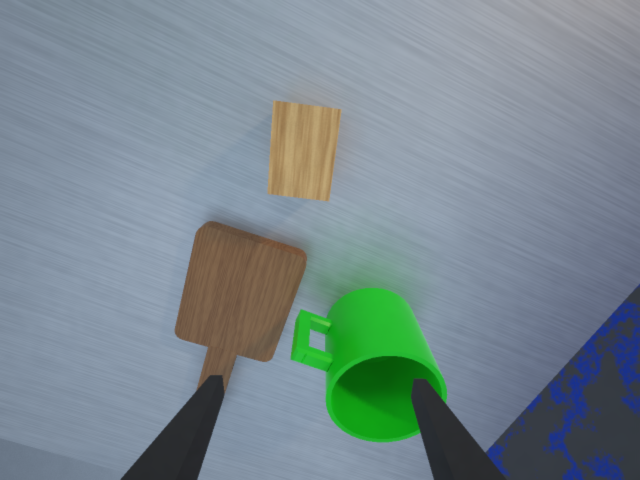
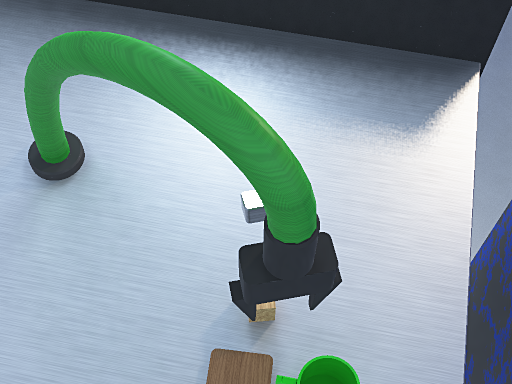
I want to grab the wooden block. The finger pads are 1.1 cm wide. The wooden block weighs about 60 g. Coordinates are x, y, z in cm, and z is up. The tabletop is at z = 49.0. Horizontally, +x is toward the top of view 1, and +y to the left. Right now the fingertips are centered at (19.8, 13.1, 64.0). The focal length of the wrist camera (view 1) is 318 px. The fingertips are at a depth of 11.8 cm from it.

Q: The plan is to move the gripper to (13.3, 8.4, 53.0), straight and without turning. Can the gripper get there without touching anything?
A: No

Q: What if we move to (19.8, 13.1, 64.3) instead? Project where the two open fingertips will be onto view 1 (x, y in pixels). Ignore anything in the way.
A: (221, 390) and (414, 393)
